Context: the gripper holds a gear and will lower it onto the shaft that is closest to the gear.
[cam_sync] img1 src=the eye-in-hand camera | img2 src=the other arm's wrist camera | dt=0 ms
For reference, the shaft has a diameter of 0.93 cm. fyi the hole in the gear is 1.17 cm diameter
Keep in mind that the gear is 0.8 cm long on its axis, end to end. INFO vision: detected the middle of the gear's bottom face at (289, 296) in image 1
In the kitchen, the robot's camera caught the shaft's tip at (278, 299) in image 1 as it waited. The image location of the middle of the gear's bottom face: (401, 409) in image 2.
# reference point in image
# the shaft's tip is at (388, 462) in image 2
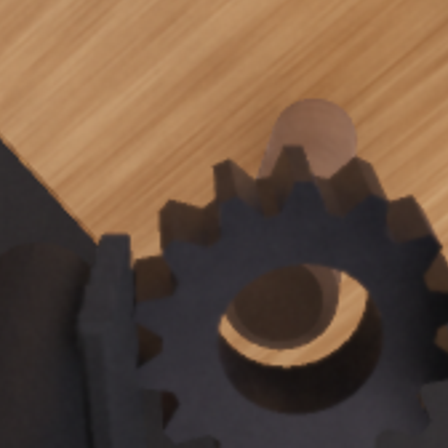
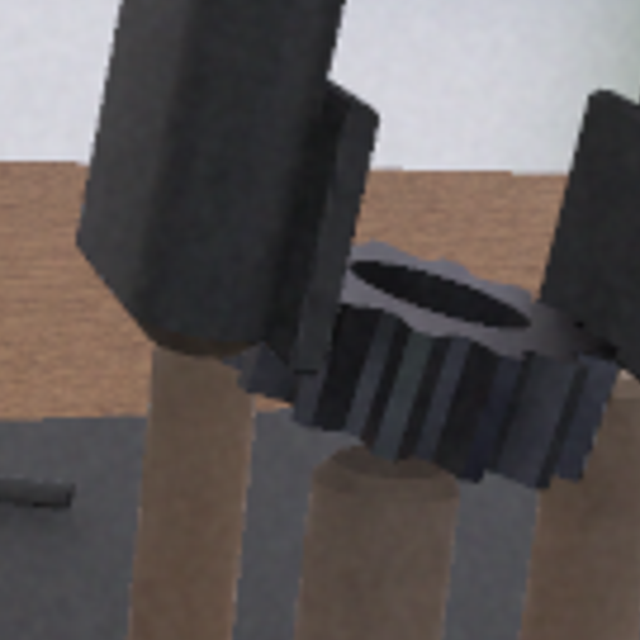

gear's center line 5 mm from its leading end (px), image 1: (296, 324)
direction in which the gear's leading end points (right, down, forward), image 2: [-0.29, 0.93, 0.23]
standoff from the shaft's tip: 3 mm
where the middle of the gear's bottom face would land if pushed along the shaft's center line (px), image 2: (396, 455)
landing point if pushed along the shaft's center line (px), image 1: (292, 282)
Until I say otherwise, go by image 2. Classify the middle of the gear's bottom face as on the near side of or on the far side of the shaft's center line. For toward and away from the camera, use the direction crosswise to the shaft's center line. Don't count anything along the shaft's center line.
far side
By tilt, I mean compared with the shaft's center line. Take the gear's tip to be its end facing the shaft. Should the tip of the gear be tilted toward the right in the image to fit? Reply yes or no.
yes
